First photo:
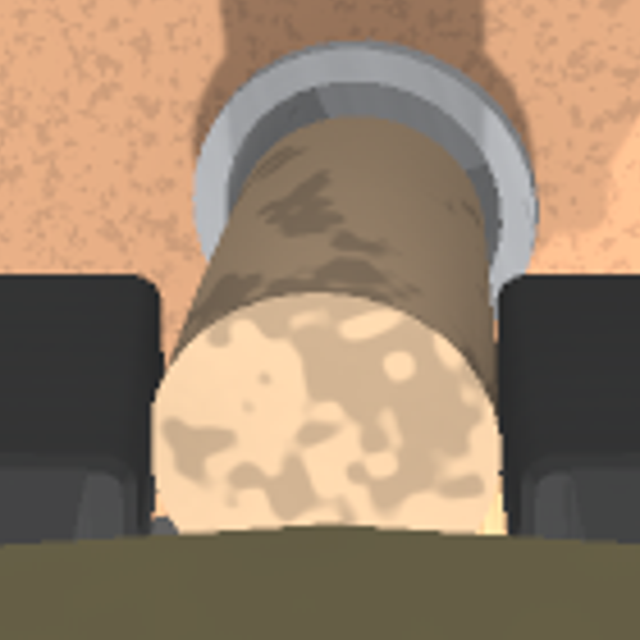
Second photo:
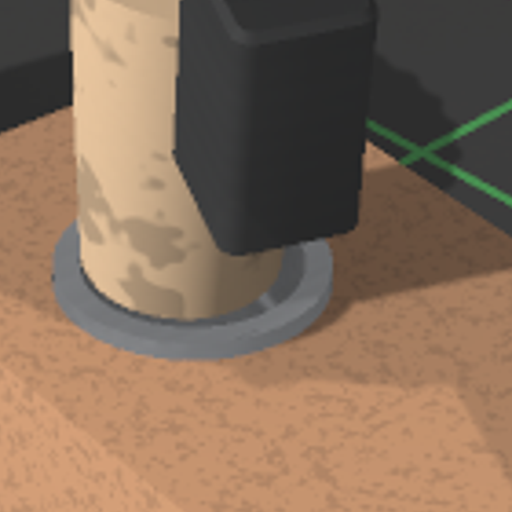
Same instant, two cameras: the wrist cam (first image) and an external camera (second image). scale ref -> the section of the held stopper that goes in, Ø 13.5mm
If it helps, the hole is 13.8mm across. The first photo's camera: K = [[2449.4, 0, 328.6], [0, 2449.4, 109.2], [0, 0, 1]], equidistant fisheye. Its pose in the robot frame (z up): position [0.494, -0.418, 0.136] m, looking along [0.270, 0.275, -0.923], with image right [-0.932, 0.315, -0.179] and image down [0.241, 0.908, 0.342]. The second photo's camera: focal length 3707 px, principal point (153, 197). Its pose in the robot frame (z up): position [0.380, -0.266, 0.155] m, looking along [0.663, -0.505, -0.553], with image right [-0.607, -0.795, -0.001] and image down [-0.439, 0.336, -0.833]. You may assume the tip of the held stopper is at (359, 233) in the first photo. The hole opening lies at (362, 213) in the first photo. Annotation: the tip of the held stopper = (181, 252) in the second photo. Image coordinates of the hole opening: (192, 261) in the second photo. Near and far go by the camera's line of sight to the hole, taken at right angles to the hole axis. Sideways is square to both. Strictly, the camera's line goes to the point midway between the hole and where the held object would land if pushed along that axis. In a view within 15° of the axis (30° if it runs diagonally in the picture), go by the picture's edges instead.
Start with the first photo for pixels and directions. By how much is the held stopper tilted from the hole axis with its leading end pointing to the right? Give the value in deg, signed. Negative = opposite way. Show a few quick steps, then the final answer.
Leading end at (359, 233)
20 mm back along its center line: (328, 423)
If it were straight, that would be at (278, 419)
The difference has a component of 47.2 px to the right
At about 24.15 px/mm, that's 47.2 / 24.15 = 2.0 mm
Its rear end leans asin(2.0 / 20) = 6° that way, so its leading end points to the left
=> -6
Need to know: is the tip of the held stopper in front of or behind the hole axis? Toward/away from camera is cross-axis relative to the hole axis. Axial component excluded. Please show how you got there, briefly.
The first photo: leading end at (359, 233), hole at (362, 213)
The second photo: leading end at (181, 252), hole at (192, 261)
Let g be the gap along the axis, d the offset away from the first photo's camera, and s the offset to the right in the first photo
s ≈ 0.2 mm
In the first photo it looks 0.9 mm out along the axis: 0.42 g + 0.91 d = 0.9
In the second photo it looks 0.5 mm out along the axis: 0.82 g + 0.02 d - 0.57 s = 0.5
Solving: g = 0.7 mm, d = 0.7 mm
=> behind
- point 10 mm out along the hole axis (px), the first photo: (325, 297)
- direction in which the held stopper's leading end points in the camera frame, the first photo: [0.08, -0.35, 0.93]
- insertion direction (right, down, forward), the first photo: [0.18, -0.34, 0.92]
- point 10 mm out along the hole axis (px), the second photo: (193, 122)
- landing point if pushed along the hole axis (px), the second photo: (181, 263)
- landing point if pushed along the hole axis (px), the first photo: (362, 226)
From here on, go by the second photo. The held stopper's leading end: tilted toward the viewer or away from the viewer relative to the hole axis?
away
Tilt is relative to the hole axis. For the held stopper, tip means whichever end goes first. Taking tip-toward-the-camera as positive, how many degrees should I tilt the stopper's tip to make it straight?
6 degrees
